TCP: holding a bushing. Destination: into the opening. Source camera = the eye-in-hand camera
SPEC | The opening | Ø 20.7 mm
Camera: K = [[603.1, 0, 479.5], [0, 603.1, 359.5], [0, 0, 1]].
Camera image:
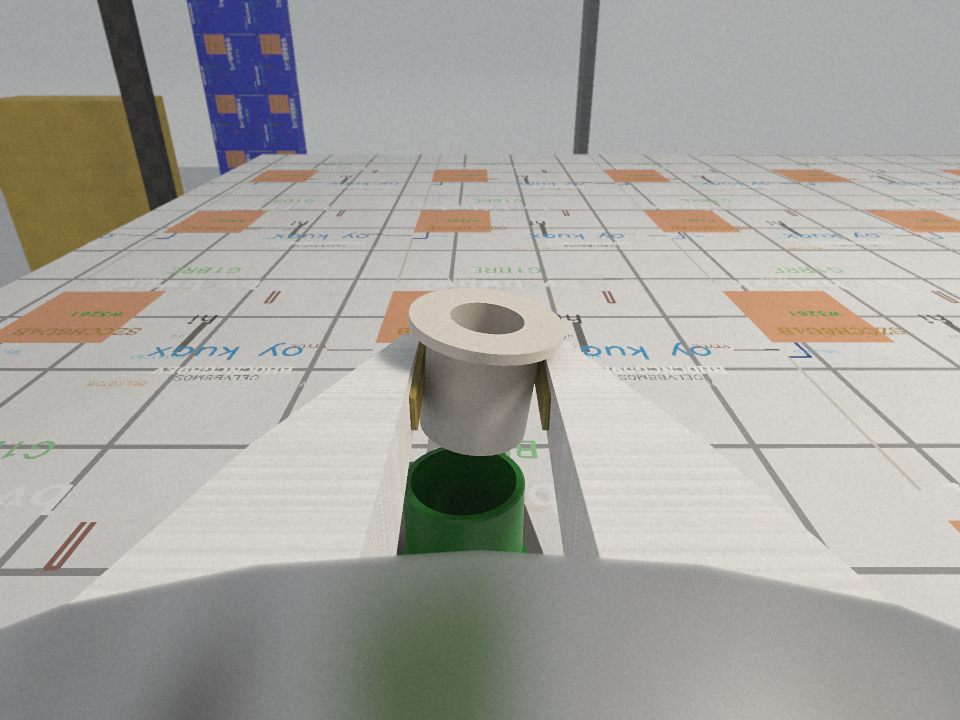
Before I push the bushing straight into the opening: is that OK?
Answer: Not yet. Tilt the bushing's upper end 7° left, pivoting on its lower end. Move the bushing 2 mm left and 4 mm towards the camera. Then guide it straight in.
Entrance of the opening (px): [463, 478]
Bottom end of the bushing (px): [472, 423]
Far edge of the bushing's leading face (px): [472, 395]
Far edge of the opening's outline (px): [463, 447]
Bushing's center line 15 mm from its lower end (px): [482, 355]
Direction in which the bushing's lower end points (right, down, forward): [-0.12, 0.88, 0.46]
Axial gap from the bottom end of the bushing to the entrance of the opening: 10 mm
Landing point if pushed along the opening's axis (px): [473, 465]
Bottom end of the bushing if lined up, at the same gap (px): [463, 435]
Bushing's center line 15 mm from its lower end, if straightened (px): [472, 354]
